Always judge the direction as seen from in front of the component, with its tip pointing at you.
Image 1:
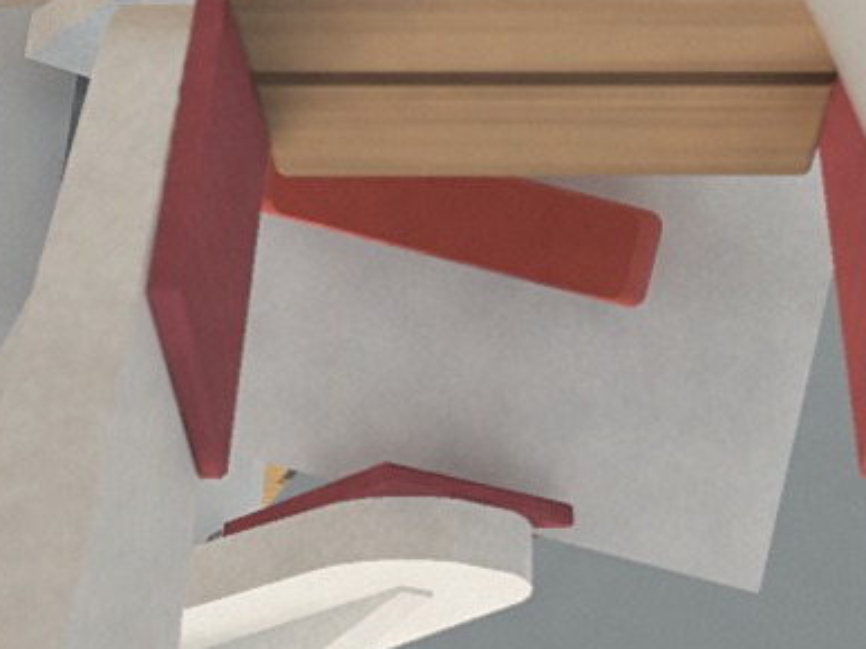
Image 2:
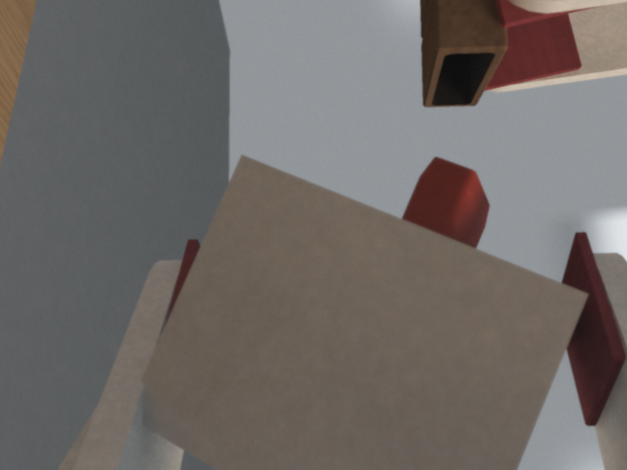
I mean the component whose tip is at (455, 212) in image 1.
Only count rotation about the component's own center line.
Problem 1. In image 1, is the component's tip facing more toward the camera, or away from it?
toward

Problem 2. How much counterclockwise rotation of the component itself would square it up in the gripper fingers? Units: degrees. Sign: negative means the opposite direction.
14.5

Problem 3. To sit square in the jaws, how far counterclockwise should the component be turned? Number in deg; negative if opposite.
14.5
